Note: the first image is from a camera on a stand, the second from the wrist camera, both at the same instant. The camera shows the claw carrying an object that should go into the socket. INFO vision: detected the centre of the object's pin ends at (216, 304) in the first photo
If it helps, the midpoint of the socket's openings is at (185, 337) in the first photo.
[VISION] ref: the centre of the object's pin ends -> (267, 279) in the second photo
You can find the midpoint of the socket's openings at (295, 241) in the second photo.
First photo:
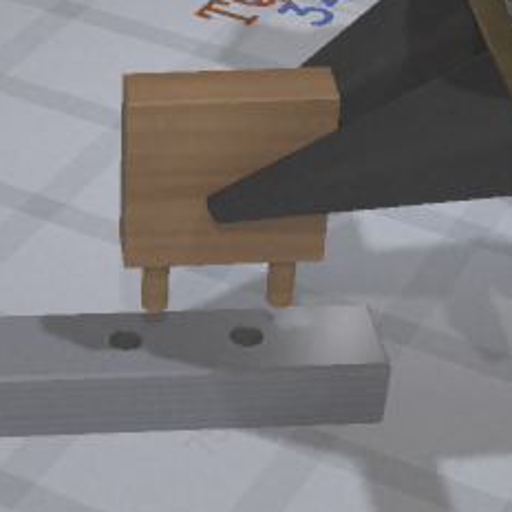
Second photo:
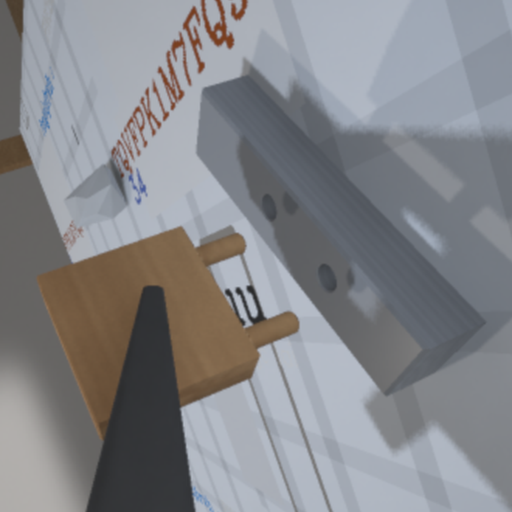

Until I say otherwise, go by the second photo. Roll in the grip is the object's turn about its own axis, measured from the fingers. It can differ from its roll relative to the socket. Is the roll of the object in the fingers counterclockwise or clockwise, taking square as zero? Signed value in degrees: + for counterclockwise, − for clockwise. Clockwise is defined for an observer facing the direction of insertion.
0
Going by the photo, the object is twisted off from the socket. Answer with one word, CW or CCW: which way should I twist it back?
CCW
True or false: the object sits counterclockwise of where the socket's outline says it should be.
False.
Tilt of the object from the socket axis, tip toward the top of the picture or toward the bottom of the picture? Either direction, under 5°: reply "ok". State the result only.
ok
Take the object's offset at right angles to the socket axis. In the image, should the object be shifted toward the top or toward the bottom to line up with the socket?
Toward the top
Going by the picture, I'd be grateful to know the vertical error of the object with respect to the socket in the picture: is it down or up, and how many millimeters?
Down, 6 mm
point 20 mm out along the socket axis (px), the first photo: (193, 249)
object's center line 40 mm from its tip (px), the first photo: (228, 119)
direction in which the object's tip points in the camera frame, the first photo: [0.00, 0.76, 0.65]
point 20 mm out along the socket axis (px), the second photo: (218, 271)
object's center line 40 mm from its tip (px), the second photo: (98, 344)
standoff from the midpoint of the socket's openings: 10 mm
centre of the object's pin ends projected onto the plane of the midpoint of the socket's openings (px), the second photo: (304, 264)
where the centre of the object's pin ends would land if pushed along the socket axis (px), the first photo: (212, 346)
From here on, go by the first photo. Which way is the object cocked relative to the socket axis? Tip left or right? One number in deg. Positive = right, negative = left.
2
